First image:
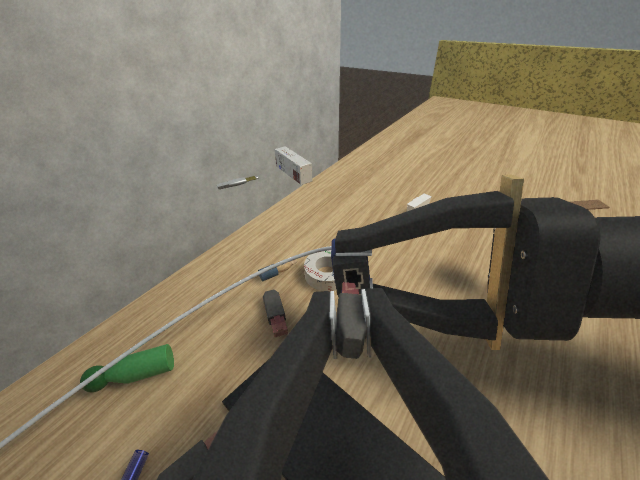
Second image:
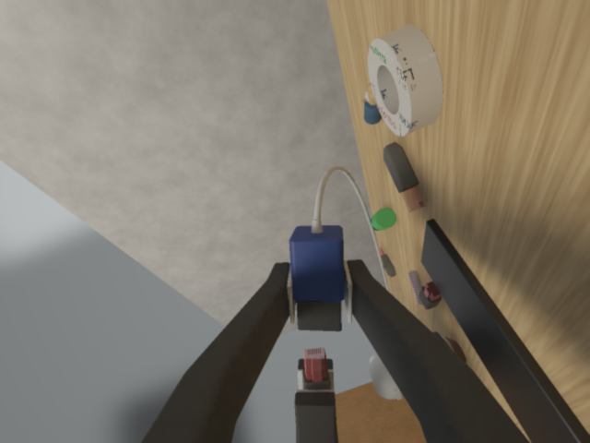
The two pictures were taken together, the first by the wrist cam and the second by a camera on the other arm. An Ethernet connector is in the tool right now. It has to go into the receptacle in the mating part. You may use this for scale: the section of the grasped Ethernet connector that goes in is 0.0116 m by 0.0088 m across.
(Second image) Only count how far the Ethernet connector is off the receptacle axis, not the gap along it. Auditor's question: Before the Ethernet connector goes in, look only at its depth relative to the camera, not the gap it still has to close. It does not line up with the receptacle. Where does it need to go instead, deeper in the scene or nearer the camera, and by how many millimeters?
Nearer the camera, 3.3 mm
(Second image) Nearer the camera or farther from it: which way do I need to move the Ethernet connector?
Nearer the camera.
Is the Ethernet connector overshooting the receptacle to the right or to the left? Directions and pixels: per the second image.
left
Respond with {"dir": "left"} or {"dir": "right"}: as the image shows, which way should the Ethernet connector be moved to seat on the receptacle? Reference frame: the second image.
{"dir": "right"}
